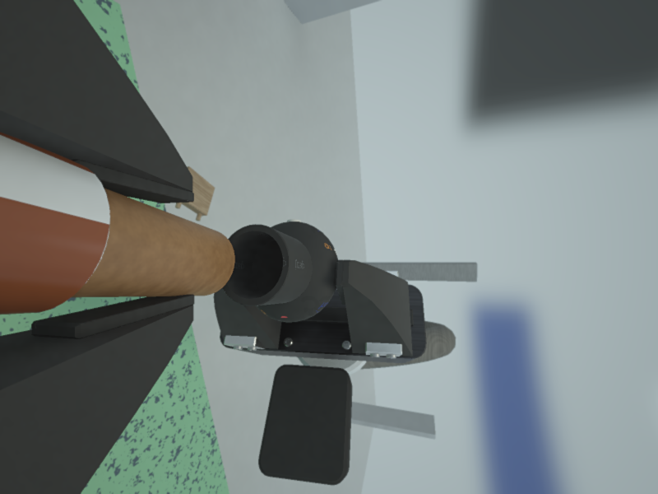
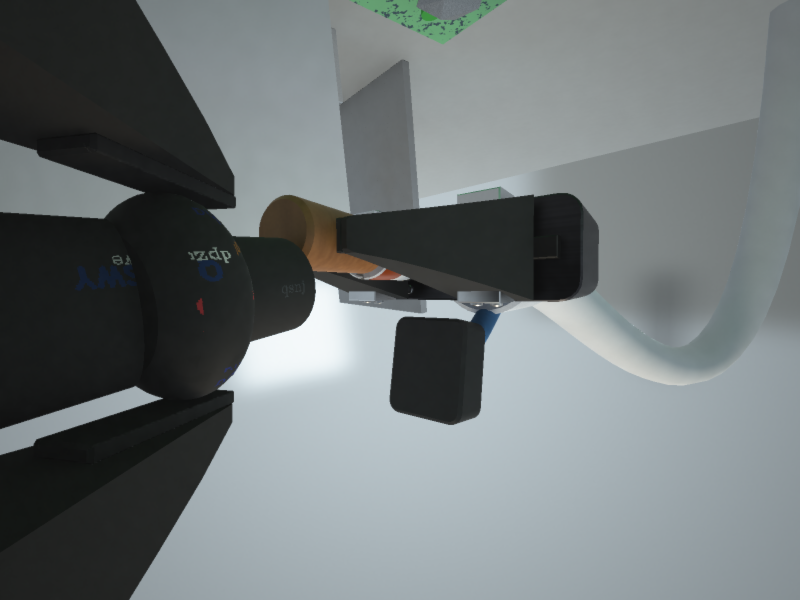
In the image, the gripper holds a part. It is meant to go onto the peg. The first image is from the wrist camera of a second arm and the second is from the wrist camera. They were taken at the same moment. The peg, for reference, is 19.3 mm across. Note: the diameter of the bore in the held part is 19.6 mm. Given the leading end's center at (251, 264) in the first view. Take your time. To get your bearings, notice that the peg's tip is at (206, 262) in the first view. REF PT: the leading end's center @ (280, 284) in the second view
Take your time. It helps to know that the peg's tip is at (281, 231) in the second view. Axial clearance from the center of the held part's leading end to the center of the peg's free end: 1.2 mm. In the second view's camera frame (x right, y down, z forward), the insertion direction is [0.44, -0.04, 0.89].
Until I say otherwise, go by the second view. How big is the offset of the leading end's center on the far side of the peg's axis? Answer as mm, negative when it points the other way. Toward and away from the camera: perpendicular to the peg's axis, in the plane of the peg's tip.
-1.8
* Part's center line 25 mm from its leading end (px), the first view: (288, 270)
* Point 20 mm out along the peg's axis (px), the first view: (241, 268)
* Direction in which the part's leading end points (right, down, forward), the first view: [-0.28, -0.15, -0.95]
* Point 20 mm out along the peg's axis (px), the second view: (206, 218)
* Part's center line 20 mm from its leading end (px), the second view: (204, 294)
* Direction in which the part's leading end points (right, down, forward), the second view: [0.45, -0.14, 0.88]
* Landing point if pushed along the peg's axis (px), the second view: (284, 284)
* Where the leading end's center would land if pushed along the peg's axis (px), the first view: (249, 263)

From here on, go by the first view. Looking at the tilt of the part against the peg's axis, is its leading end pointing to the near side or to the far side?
Far side

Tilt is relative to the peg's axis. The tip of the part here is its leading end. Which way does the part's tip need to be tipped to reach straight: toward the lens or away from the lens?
Toward the lens, by 5°.
